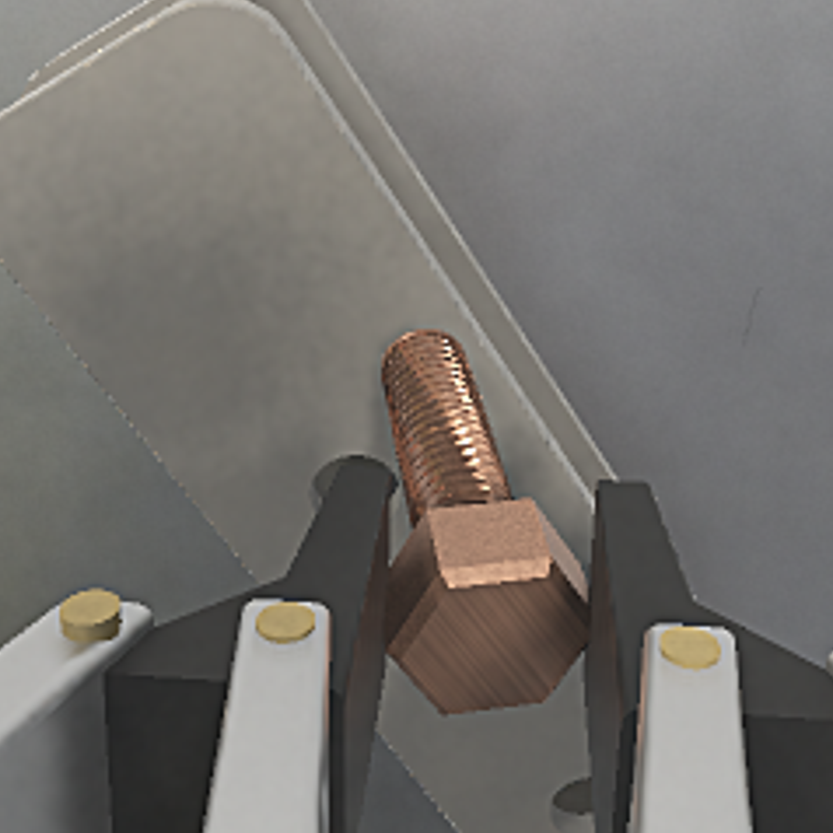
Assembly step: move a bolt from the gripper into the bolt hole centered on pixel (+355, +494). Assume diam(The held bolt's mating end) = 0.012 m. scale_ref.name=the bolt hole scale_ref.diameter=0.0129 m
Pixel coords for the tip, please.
x=423, y=364
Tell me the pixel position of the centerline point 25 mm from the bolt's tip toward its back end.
x=453, y=480
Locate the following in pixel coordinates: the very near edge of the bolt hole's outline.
x=355, y=455
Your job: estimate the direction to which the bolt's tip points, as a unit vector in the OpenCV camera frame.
[-0.16, -0.42, 0.89]
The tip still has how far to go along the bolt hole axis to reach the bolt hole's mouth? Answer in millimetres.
3.8 mm
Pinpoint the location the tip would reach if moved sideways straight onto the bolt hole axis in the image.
x=355, y=509
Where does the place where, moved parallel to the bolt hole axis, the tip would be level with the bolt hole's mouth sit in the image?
x=422, y=351
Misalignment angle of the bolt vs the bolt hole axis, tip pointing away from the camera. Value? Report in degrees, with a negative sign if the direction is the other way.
-4.4
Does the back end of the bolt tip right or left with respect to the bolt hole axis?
right
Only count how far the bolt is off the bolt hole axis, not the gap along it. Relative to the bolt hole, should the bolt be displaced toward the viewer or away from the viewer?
Away from the viewer
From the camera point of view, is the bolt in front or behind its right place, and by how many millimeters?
In front, 22.7 mm
